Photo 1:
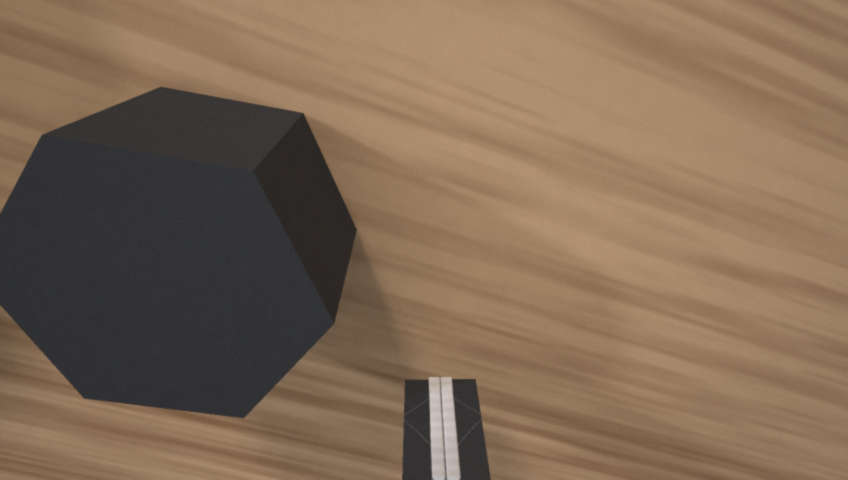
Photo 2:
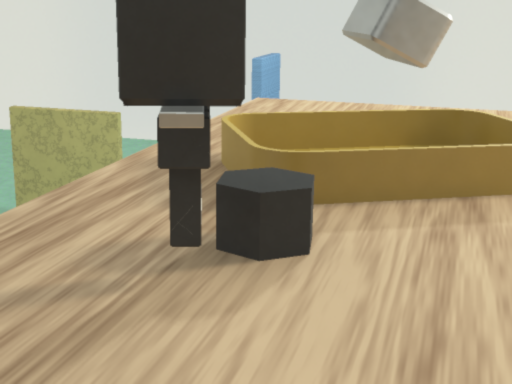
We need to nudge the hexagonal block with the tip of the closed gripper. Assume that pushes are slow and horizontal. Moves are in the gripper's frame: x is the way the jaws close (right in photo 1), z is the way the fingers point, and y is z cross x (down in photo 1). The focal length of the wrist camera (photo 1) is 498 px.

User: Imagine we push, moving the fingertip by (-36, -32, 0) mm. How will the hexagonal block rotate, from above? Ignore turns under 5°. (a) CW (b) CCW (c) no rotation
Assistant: c

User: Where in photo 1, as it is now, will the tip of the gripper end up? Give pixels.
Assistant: (257, 280)

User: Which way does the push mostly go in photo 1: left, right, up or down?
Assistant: left

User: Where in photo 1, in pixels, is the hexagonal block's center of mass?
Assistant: (200, 246)

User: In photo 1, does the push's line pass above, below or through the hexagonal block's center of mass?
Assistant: Through it

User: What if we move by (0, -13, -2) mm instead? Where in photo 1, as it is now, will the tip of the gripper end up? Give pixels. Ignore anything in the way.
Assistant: (440, 362)

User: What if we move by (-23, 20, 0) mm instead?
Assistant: (344, 461)

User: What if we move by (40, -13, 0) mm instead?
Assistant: (626, 352)

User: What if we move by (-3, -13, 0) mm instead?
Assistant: (424, 355)

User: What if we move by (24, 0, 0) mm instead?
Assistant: (543, 397)
